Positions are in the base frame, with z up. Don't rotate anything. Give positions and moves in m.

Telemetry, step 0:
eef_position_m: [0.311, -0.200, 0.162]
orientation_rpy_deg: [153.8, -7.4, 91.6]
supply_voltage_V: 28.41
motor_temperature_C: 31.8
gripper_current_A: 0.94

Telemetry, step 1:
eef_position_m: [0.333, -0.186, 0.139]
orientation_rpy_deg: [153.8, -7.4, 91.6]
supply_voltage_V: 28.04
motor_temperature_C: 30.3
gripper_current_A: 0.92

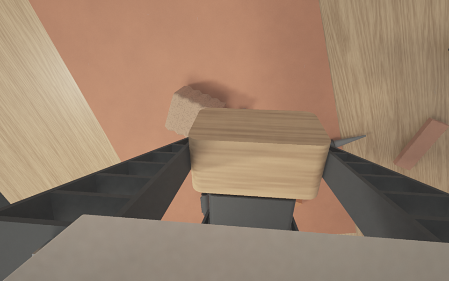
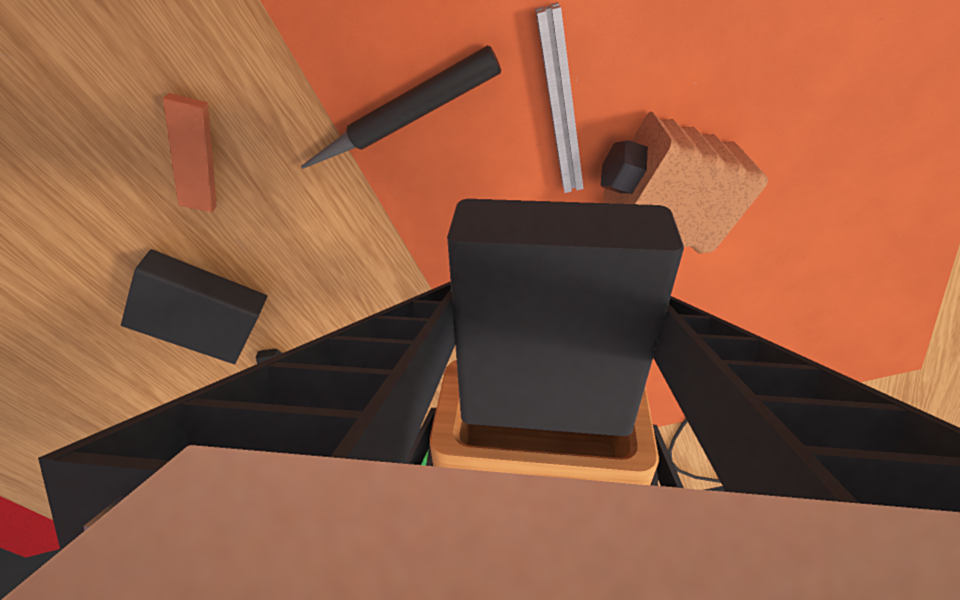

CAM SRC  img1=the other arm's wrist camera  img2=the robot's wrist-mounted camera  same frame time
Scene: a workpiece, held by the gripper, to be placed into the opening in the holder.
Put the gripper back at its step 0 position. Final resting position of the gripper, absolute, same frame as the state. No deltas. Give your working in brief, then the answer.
Now at [0.333, -0.186, 0.139]
Move by [-0.022, -0.014, 0.023]
x: 0.333 - 0.022 = 0.311
y: -0.186 - 0.014 = -0.200
z: 0.139 + 0.023 = 0.162
So: [0.311, -0.200, 0.162]
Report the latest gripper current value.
0.92 A
